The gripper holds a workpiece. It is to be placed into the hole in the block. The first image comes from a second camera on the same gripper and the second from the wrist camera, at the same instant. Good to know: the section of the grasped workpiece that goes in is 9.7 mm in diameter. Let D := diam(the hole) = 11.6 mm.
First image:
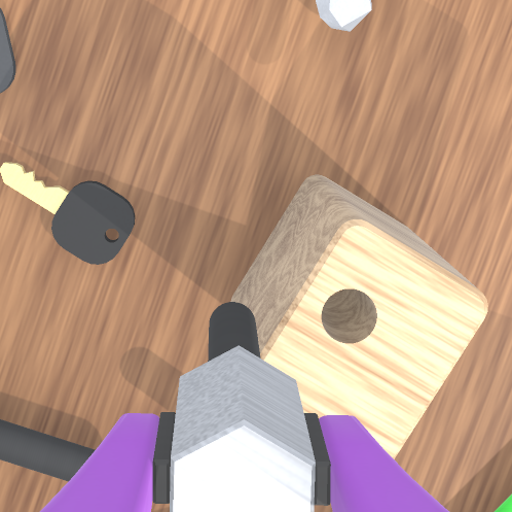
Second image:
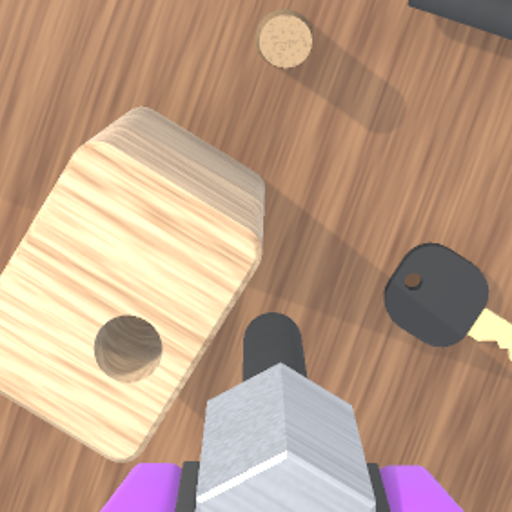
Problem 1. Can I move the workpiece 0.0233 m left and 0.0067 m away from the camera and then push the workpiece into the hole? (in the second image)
Yes. It's already straight, so go ahead.
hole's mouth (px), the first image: (349, 316)
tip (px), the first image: (232, 324)
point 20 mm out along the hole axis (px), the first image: (367, 350)
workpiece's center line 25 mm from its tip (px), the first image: (234, 369)
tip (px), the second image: (272, 340)
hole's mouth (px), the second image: (128, 349)
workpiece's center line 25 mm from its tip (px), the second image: (275, 394)
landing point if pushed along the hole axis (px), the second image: (272, 340)
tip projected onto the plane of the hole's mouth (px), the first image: (232, 324)

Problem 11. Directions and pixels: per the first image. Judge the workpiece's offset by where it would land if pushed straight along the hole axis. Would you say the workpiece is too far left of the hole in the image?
Yes

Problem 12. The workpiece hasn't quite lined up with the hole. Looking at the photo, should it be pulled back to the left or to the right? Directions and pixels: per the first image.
It should be pulled back to the right.
